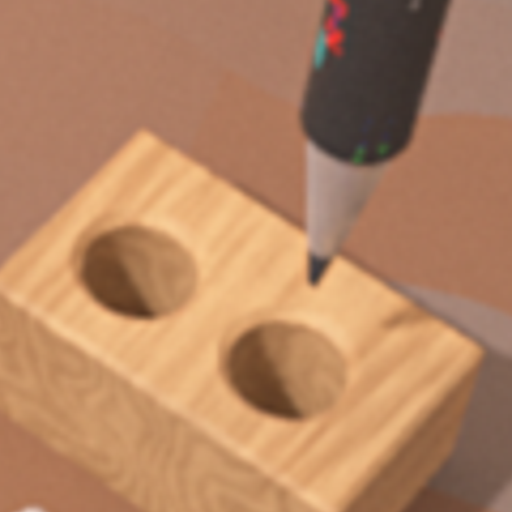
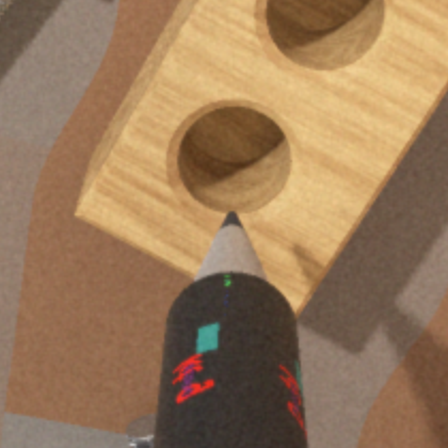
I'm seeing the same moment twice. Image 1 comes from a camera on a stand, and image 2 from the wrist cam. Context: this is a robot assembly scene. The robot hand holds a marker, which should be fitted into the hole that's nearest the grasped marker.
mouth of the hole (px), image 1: (288, 362)
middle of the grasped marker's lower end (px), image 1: (313, 283)
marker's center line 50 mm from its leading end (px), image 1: (368, 76)
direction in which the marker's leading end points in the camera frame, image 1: [-0.05, 0.62, 0.78]
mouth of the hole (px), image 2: (234, 164)
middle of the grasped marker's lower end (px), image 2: (232, 216)
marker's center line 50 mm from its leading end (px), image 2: (231, 369)
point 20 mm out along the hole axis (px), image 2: (234, 208)
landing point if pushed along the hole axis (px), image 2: (232, 168)
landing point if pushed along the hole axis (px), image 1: (292, 365)
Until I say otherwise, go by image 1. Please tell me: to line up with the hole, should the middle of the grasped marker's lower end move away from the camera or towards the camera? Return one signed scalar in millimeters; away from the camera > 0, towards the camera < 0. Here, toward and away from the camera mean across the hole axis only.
0
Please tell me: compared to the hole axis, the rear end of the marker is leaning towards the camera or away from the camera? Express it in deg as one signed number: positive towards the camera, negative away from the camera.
0
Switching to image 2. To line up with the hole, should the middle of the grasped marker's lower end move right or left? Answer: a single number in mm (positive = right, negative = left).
0
